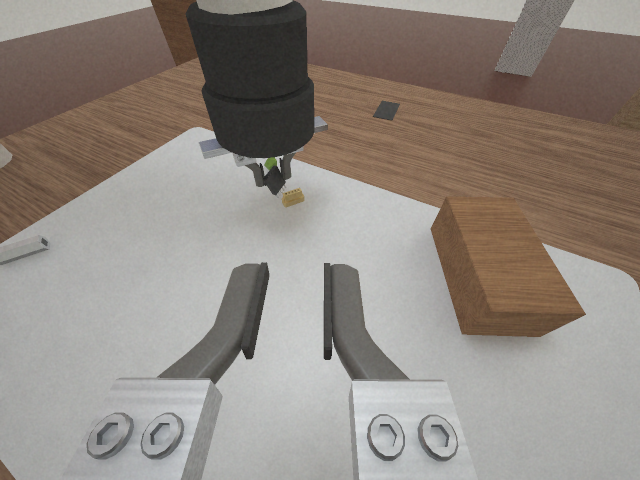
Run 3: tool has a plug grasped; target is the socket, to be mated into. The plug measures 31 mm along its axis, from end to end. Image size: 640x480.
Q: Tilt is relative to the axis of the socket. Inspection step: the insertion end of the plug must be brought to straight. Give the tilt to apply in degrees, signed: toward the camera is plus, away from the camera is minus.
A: 4°
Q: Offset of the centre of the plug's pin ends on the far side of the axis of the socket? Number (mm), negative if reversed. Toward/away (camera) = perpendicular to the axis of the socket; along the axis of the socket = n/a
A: -2.3
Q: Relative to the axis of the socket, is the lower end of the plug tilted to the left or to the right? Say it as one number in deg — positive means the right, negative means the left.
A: 15
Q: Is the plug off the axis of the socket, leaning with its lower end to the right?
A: yes
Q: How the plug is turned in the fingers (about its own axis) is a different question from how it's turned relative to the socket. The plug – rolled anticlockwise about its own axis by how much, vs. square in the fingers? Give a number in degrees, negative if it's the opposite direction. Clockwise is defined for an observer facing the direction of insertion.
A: 31
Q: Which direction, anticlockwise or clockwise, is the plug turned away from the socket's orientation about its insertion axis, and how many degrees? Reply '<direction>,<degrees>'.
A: anticlockwise,31
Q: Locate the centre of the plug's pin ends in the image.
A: (282, 192)
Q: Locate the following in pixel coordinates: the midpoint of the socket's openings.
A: (292, 191)
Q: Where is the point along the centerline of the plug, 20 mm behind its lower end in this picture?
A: (274, 179)
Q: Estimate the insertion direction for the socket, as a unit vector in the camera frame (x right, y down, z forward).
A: [0.00, 0.64, 0.77]
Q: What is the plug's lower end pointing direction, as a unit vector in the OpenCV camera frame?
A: [0.25, 0.52, 0.82]
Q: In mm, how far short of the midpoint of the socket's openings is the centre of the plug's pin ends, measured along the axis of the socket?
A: 2.5 mm
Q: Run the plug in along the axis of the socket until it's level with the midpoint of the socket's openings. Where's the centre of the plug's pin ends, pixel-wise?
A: (282, 194)
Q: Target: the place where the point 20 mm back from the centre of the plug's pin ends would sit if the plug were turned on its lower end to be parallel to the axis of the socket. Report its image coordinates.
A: (279, 177)
